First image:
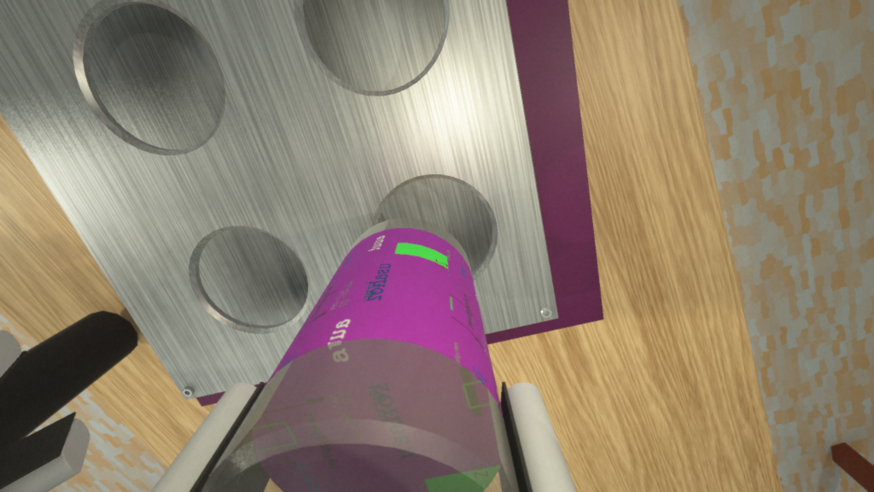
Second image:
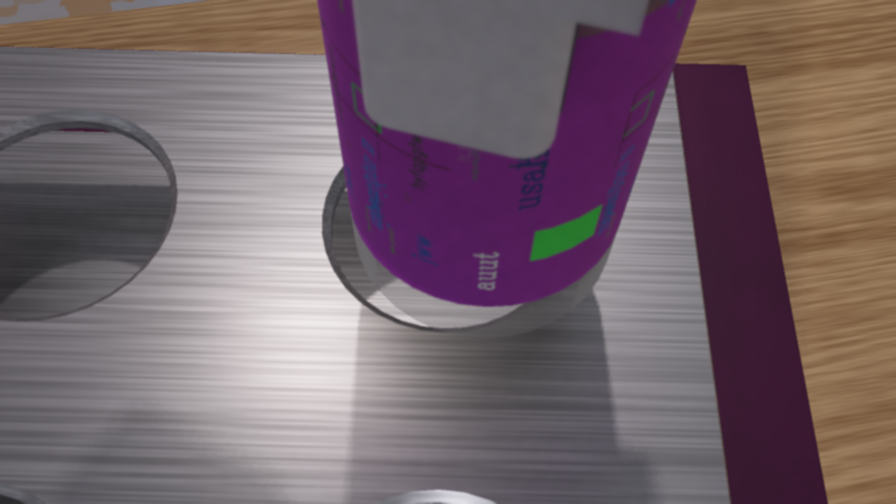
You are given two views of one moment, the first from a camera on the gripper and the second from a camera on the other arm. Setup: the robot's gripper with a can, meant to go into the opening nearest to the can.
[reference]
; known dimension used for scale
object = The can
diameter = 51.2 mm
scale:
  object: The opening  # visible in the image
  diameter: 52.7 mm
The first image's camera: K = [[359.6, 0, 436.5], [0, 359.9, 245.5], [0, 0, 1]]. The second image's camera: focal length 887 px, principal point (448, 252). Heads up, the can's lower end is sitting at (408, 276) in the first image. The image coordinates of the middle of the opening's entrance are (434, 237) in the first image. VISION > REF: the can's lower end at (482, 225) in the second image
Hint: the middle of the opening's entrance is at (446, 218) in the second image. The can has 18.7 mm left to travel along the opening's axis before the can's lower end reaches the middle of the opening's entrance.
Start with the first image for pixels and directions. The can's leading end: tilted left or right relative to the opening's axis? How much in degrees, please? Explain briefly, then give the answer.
Leading end at (408, 276)
50 mm back along its center line: (395, 353)
If it were straight, that would be at (394, 353)
The difference has a component of 0.3 px right
At about 3.59 px/mm, that's 0.3 / 3.59 = 0.1 mm
Its tail end leans asin(0.1 / 50) = 0° that way
Answer: 0°
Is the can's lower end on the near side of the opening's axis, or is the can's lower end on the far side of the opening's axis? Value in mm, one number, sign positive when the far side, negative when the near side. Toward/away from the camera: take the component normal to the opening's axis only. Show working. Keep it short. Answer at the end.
The first image: leading end at (408, 276), opening at (434, 237)
The second image: leading end at (482, 225), opening at (446, 218)
Let g be the gap along the axis, d the offset away from the first image's camera, and s the offset to the right in the first image
s ≈ -9.5 mm
In the first image it looks 16.1 mm out along the axis: 0.33 g + 0.94 d + 0.08 s = 16.1
In the second image it looks -1.2 mm out along the axis: 0.53 g - 0.31 d + 0.79 s = -1.2
Solving: g = 18.6 mm, d = 11.4 mm
Answer: 11.4
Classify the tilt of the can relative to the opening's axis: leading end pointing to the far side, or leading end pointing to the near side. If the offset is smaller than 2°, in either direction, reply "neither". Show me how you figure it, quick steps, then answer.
If it were straight, the can would be seen about 26° from end-on
It's seen about 26° from end-on
Its tail end leans 26 - 26 = 0°
Answer: neither
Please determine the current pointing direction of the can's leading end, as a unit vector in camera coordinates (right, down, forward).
[0.00, -0.35, 0.94]
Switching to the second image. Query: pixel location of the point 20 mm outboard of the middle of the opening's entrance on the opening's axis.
(447, 167)
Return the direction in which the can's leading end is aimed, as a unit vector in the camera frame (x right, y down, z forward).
[-0.01, 0.50, 0.87]
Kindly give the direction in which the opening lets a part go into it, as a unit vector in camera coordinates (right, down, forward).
[-0.01, 0.50, 0.87]
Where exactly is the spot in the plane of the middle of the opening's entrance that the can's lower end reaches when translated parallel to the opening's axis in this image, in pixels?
(478, 269)
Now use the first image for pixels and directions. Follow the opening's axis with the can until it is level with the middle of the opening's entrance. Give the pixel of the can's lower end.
(411, 258)
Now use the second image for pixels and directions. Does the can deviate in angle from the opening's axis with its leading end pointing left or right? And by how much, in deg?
0°
